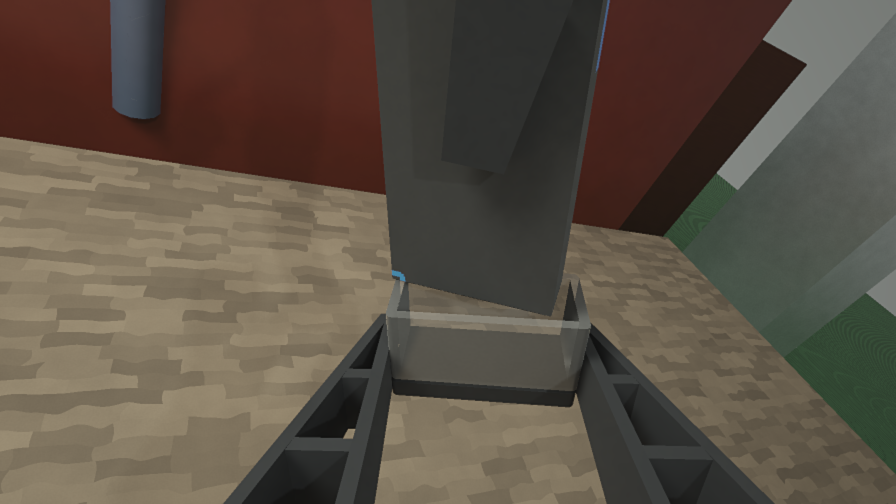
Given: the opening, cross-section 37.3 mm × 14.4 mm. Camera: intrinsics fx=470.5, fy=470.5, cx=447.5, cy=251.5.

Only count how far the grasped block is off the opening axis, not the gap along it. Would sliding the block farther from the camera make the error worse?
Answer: Yes
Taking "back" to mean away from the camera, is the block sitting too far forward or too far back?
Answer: too far back
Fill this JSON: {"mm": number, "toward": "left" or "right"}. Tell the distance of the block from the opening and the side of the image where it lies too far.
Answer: {"mm": 2.5, "toward": "left"}
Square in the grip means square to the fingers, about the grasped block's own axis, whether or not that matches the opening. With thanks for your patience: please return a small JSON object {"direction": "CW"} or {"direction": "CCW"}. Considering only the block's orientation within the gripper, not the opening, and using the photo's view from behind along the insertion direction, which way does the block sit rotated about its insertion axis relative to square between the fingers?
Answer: {"direction": "CW"}
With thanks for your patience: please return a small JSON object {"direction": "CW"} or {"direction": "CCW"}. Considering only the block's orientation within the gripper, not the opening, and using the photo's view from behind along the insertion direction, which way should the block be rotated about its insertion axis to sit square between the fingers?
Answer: {"direction": "CCW"}
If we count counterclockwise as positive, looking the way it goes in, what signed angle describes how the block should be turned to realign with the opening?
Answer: 16°
